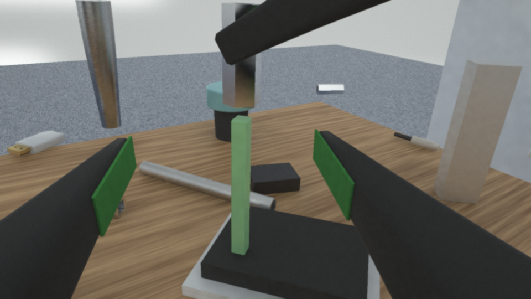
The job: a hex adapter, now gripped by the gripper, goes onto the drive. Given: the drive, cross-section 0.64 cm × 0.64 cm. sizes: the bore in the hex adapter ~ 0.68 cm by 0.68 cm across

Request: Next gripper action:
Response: It's lined up and straight, so slide it straight on.
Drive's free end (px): [241, 117]
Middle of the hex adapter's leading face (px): [241, 103]
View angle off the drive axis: 71°
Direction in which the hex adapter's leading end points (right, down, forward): [-0.04, 0.91, 0.41]
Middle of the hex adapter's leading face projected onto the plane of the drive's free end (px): [241, 117]
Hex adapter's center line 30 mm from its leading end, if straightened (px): [242, 18]
